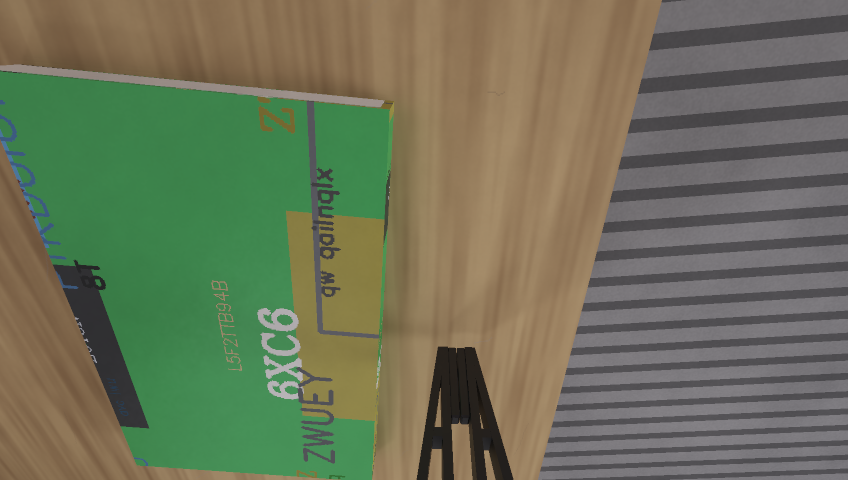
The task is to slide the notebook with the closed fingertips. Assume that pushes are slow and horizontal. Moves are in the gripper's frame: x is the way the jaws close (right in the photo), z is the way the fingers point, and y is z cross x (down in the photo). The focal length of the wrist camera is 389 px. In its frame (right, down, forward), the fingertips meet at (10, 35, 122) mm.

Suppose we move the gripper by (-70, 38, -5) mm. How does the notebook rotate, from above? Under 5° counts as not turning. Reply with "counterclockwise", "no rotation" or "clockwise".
clockwise

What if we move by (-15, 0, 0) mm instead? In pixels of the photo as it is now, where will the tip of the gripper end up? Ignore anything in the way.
(406, 349)
